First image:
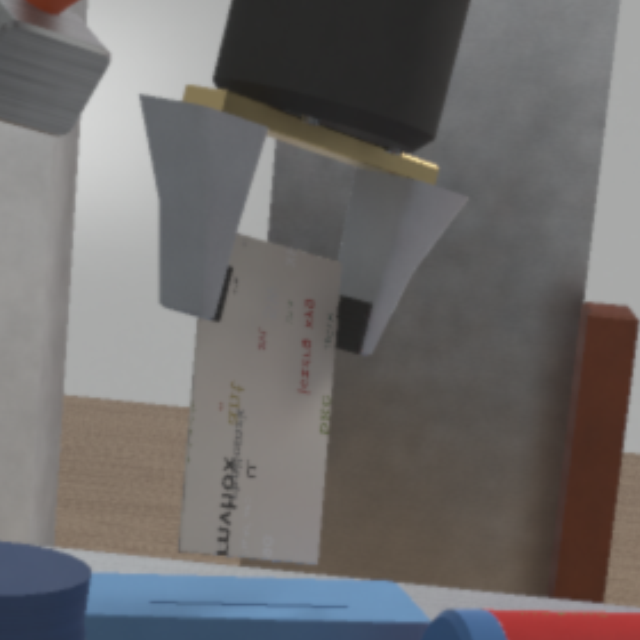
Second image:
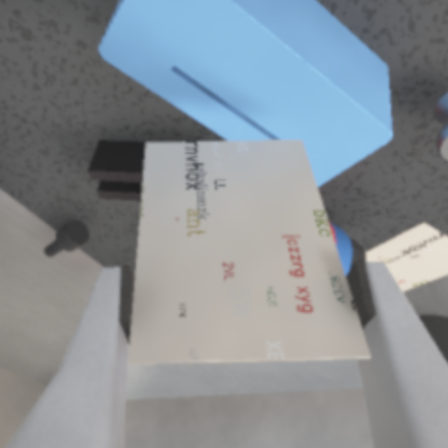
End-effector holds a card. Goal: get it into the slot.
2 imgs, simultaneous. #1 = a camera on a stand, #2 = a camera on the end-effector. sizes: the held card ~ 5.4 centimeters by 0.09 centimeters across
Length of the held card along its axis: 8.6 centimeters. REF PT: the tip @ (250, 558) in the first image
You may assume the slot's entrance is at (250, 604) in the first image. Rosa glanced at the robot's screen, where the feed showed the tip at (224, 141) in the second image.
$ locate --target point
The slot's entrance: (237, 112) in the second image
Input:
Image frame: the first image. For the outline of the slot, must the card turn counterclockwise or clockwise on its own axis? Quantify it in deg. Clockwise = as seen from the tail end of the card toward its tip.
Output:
35° clockwise
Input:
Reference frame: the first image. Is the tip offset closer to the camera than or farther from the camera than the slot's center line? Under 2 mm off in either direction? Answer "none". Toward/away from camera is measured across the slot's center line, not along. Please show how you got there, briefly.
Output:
The first image: tip at (250, 558), slot at (250, 604)
The second image: tip at (224, 141), slot at (237, 112)
Let g be the gap along the axis, d the offset away from the first image's camera, and s the offset to the right in the first image
s ≈ -1.1 mm
In the first image it looks 12.5 mm out along the axis: 0.96 g + 0.27 d = 12.5
In the second image it looks 10.0 mm out along the axis: 0.65 g - 0.57 d + 0.51 s = 10.0
Solving: g = 13.8 mm, d = -2.8 mm
=> Closer
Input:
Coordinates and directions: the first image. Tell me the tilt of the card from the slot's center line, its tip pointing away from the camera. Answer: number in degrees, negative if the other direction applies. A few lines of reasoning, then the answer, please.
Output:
If it were straight, the card would be seen about 76° from end-on
It's seen about 91° from end-on
Its tail end leans 91 - 76 = 15° farther from the camera, so its tip points closer to the camera
=> -15
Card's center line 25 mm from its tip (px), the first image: (257, 466)
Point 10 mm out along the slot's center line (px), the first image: (253, 569)
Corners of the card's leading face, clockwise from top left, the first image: (181, 551), (183, 551), (314, 564), (312, 564)
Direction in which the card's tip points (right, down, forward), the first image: [-0.08, 1.00, -0.05]
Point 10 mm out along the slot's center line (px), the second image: (233, 132)
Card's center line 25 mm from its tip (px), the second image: (229, 187)
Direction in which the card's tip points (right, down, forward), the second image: [-0.02, -0.77, 0.64]
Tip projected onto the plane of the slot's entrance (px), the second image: (229, 114)
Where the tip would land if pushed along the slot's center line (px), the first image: (246, 607)
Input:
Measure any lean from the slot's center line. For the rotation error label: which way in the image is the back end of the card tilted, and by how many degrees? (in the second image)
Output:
Right, 10°
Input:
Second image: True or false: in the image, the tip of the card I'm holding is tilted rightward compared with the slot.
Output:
False
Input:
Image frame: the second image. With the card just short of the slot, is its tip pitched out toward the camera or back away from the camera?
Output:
Back away from the camera
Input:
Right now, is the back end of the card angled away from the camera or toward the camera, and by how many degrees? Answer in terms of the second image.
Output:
Toward the camera, 12 degrees
